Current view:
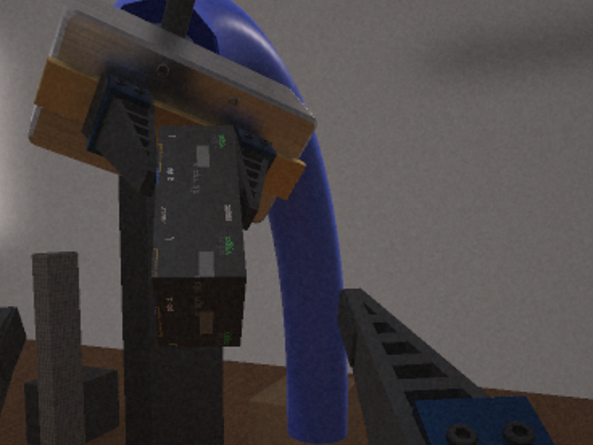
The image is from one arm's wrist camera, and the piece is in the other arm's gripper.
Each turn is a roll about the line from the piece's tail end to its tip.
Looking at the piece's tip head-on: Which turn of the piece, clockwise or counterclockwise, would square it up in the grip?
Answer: clockwise
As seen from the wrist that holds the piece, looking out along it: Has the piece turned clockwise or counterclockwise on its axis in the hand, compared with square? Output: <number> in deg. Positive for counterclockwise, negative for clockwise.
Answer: -26
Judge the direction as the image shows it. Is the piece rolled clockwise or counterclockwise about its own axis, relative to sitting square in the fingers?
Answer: counterclockwise
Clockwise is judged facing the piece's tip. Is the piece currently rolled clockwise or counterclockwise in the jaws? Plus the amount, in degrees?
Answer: counterclockwise, 26°
